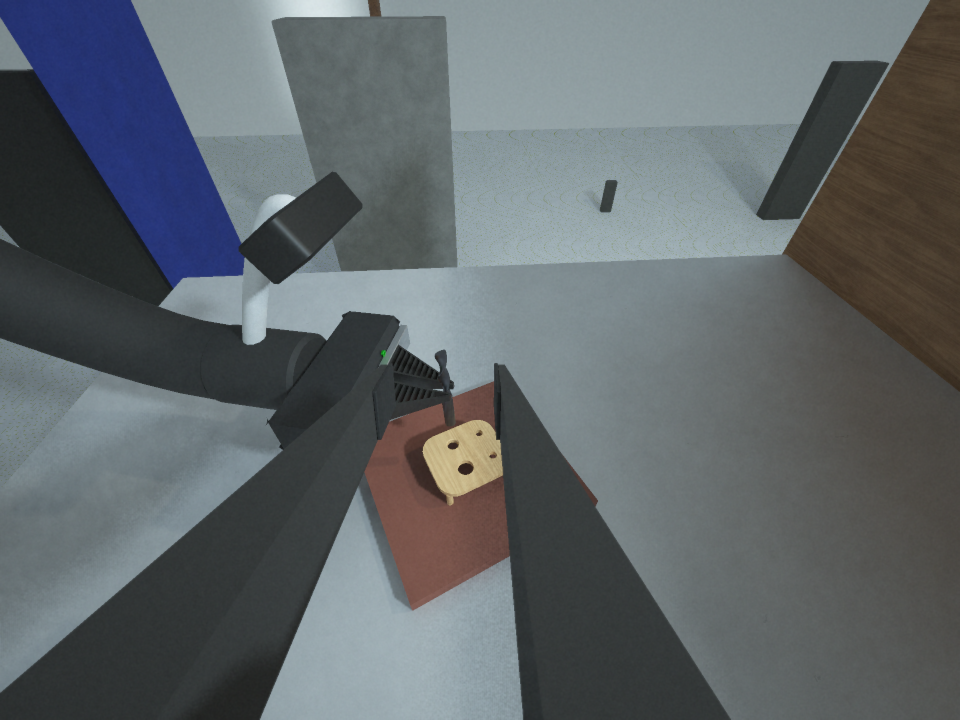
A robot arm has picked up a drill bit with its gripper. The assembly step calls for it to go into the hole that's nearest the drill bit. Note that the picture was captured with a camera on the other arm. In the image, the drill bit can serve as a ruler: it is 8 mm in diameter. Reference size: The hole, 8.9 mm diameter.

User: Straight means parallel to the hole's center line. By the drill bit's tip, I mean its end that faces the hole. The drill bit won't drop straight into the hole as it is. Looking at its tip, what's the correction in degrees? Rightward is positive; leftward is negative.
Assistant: -2.1°
